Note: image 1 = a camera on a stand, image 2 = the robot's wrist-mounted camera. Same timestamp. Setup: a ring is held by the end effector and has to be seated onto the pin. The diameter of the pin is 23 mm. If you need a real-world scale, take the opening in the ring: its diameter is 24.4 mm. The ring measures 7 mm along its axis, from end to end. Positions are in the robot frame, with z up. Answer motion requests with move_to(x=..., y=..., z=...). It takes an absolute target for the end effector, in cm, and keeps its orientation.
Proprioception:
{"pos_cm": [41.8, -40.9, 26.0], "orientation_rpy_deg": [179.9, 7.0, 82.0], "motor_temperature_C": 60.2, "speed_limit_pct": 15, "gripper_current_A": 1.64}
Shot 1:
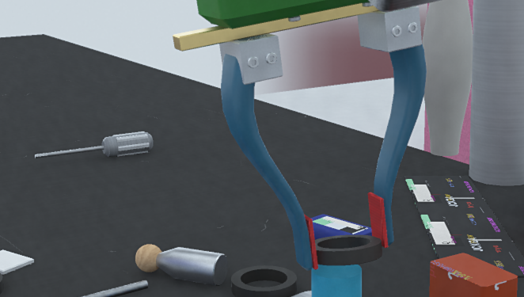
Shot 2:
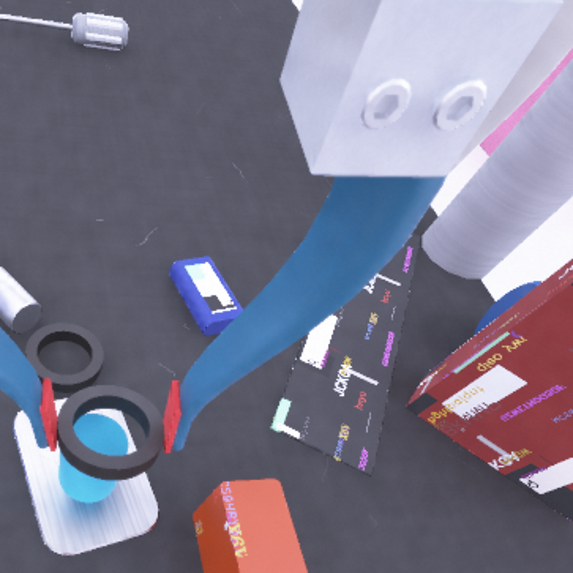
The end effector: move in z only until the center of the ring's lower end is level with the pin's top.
move_to(x=41.8, y=-40.9, z=25.5)
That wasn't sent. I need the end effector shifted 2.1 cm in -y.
move_to(x=41.8, y=-43.0, z=26.0)
